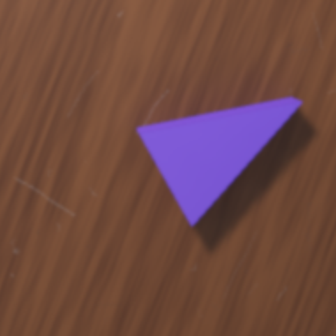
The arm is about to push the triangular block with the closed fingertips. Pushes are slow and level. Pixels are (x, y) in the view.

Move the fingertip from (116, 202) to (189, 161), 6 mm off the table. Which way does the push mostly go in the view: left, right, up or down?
right

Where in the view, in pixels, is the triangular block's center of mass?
(208, 150)

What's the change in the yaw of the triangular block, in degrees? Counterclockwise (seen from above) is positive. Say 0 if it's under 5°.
0
